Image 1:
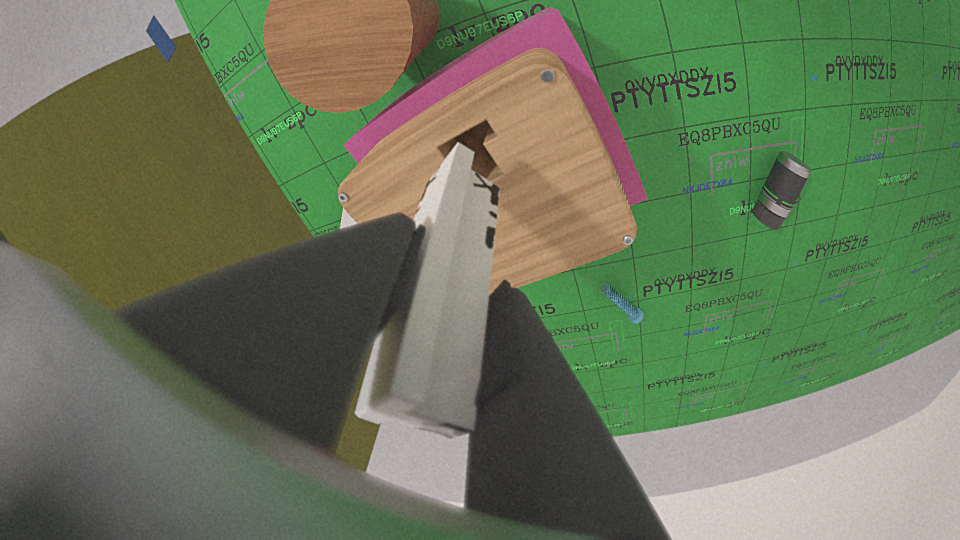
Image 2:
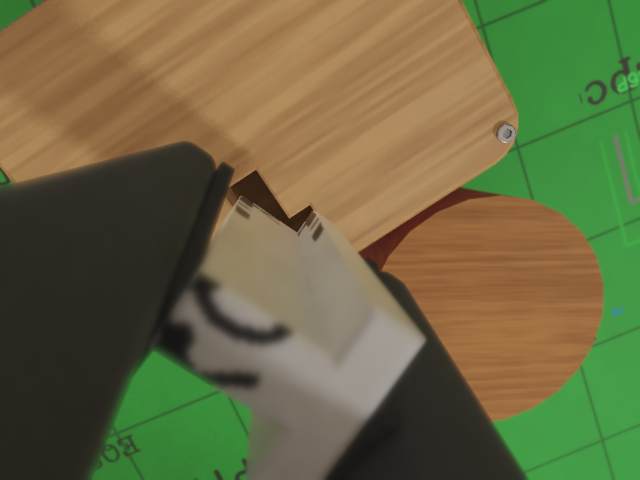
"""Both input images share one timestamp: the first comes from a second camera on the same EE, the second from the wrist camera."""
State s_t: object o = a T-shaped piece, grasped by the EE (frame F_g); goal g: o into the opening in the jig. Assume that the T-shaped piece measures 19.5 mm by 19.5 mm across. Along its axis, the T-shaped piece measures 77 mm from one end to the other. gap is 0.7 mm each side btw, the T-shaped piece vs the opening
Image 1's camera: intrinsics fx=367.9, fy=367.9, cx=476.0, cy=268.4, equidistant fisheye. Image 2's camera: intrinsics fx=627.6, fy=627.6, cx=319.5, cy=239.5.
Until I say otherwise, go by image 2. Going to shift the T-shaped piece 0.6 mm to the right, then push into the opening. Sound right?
No. That move goes the wrong way. Tilt the T-shaped piece's tail end 2° to the right and 7° toward the bottom of the picture, pivoting on its leading end. Roll it 22° clockwise, as seen from its tail end. Shift the T-shaped piece 0.6 mm to the left. Then guide it straight in.
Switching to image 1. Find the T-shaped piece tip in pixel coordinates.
(467, 178)
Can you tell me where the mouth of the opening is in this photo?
(476, 157)
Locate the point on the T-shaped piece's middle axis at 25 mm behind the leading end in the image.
(456, 231)
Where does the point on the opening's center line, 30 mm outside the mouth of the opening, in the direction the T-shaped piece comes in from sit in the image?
(462, 200)
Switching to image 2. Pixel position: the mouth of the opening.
(264, 218)
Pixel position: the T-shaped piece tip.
(270, 237)
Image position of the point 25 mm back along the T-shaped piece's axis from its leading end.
(270, 259)
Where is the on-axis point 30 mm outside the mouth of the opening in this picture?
(269, 257)
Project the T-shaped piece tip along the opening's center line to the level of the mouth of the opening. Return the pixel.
(267, 218)
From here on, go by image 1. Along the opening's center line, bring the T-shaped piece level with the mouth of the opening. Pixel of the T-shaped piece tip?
(475, 157)
